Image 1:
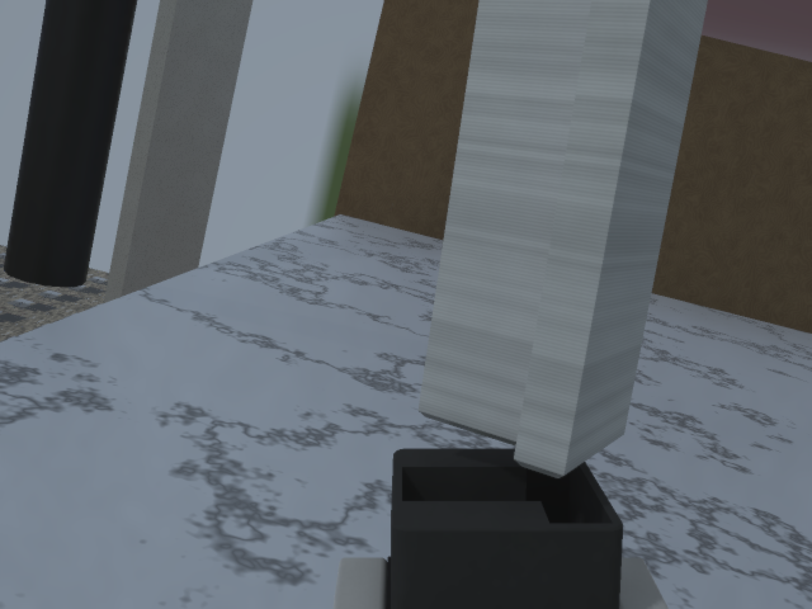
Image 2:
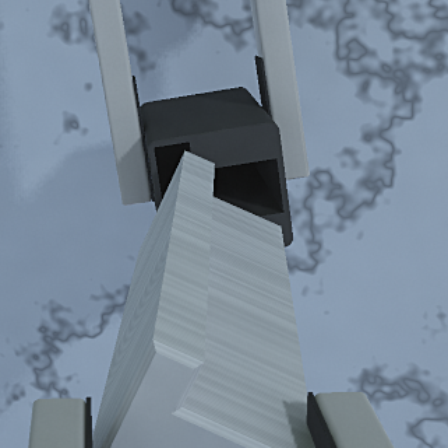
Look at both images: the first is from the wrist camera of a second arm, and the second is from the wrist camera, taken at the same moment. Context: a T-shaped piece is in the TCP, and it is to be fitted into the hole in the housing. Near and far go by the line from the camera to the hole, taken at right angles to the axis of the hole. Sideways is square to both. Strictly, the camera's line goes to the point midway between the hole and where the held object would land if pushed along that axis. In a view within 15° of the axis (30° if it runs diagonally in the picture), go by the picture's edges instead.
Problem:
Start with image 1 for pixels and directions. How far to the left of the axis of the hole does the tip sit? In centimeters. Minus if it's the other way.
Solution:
-0.28

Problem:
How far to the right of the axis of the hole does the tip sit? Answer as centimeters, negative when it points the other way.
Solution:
+0.28
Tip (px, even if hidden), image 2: [215, 224]
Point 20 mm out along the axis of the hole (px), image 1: [497, 377]
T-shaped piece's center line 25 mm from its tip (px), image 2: [214, 258]
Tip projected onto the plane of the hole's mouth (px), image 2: [212, 215]

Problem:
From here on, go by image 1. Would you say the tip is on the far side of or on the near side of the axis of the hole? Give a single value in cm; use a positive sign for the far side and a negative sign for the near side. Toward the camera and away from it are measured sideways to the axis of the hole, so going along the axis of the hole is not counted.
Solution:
+0.61
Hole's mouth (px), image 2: [221, 194]
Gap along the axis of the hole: 0.77 cm
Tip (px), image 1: [511, 433]
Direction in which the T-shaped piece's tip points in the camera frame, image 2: [0.15, -0.23, 0.96]
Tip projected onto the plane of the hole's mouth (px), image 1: [511, 471]

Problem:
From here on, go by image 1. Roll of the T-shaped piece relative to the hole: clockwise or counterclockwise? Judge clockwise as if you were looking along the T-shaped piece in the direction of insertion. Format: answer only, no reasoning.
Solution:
Clockwise

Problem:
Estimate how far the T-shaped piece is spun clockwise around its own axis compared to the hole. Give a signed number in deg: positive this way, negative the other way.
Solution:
+32

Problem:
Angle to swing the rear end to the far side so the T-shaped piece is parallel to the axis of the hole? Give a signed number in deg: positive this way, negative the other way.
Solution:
-1
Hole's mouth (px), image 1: [495, 483]
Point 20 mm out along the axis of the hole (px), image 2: [231, 217]
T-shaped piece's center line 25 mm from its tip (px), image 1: [533, 304]

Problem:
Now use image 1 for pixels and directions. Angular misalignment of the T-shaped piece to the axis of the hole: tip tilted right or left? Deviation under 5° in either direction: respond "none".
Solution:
Left

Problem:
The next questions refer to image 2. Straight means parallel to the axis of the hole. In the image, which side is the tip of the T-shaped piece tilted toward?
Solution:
Right

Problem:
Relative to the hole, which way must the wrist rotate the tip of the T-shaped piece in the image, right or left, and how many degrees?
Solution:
Left, 8 degrees
